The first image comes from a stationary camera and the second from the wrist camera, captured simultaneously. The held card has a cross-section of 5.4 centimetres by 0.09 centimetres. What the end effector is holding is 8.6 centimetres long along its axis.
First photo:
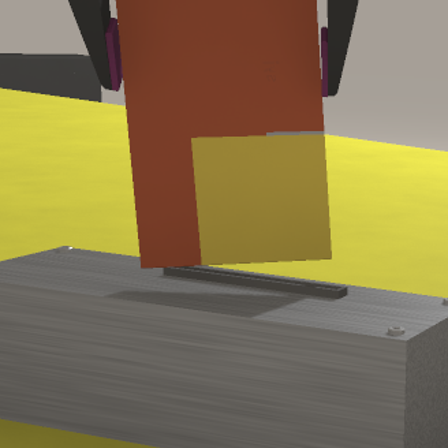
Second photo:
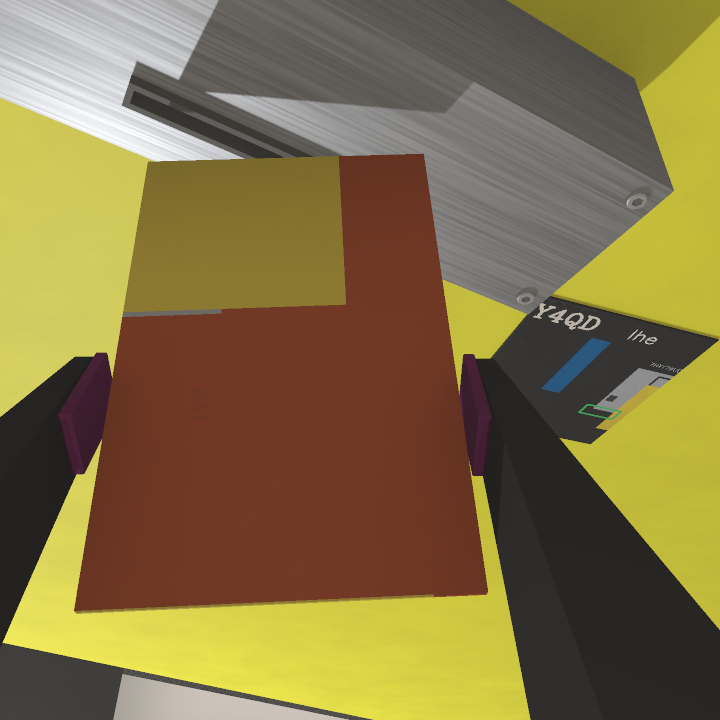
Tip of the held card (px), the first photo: (238, 263)
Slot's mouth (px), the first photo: (254, 276)
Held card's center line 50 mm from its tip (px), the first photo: (225, 91)
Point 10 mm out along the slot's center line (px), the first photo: (254, 244)
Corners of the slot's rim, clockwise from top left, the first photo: (169, 266), (175, 264), (341, 287), (336, 289)
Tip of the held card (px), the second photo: (286, 158)
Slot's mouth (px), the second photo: (268, 157)
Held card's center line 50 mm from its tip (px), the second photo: (284, 372)
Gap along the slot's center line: 4.7 mm
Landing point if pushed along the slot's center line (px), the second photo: (288, 143)
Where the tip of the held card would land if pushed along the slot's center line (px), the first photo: (238, 279)

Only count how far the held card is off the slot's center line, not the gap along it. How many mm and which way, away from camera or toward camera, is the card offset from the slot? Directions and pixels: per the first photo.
3.1 mm toward the camera.

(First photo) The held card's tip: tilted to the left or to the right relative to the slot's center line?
Right

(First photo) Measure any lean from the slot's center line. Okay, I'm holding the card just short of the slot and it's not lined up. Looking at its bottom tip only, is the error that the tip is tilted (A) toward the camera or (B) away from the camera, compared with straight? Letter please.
A

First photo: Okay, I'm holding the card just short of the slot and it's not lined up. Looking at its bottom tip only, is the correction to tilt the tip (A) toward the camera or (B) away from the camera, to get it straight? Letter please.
B

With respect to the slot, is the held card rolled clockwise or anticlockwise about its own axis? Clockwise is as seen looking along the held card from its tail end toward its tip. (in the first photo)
Anticlockwise
